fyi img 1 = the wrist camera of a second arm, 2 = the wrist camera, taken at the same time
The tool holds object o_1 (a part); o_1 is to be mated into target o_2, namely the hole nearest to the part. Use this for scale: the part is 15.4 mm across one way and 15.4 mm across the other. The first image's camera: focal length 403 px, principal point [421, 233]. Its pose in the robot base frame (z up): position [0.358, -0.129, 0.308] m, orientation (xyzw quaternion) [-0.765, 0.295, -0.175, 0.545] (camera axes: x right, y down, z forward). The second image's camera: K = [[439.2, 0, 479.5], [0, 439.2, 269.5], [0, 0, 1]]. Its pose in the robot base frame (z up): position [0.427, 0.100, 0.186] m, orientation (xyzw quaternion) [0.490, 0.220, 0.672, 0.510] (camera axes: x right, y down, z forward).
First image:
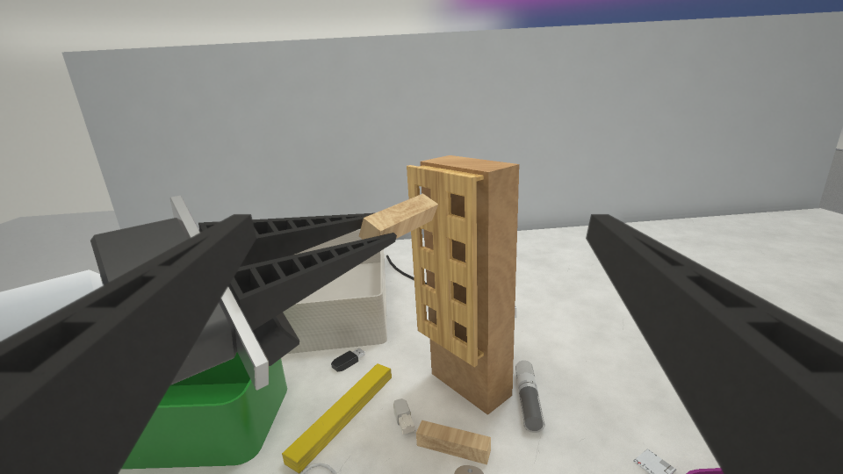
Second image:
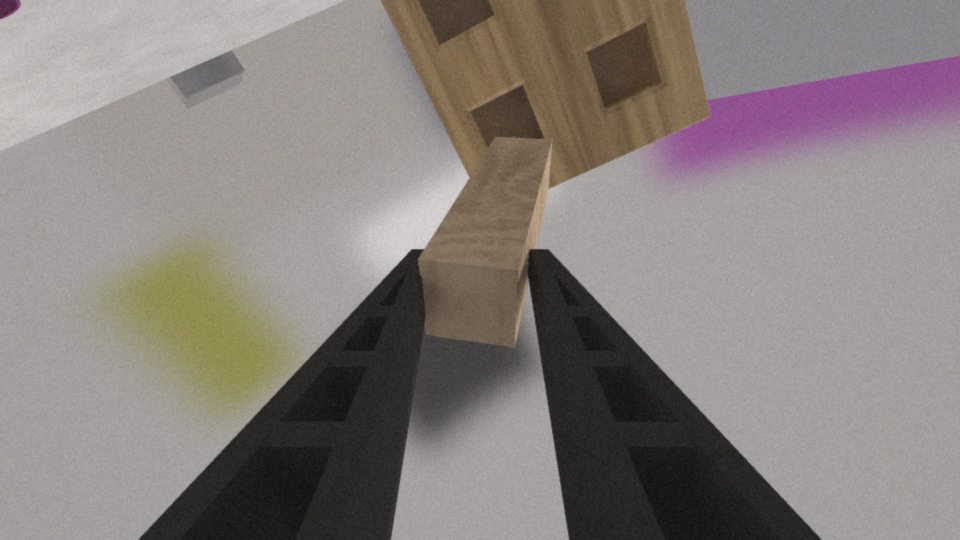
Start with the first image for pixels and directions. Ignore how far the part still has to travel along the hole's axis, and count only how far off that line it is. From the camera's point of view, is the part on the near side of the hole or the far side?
The near side.
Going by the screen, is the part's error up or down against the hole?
The error is up on the screen.
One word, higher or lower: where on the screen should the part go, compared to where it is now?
lower
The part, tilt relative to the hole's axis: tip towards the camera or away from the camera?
Away
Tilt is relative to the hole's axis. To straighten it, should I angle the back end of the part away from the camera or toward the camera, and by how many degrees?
Away from the camera, 12 degrees
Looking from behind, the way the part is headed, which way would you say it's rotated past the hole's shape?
Clockwise.
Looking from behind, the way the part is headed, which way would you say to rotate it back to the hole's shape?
Counterclockwise.
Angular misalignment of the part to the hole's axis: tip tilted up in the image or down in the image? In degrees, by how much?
Up, 5°
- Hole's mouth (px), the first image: [454, 206]
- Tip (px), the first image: [427, 207]
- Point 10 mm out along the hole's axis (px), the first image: [445, 209]
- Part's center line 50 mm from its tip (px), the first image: [384, 226]
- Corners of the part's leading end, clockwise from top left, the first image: [423, 193], [438, 204], [432, 220], [417, 209]
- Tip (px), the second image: [522, 165]
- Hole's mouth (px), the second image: [508, 126]
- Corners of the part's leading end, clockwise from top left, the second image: [495, 136], [552, 139], [548, 193], [494, 189]
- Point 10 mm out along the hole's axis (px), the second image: [510, 131]
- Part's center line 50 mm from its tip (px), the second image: [486, 258]
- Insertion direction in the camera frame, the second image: [0.00, -0.47, 0.88]
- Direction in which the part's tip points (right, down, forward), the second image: [0.21, -0.54, 0.82]
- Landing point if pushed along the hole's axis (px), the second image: [514, 143]
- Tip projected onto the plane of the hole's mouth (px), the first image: [454, 199]
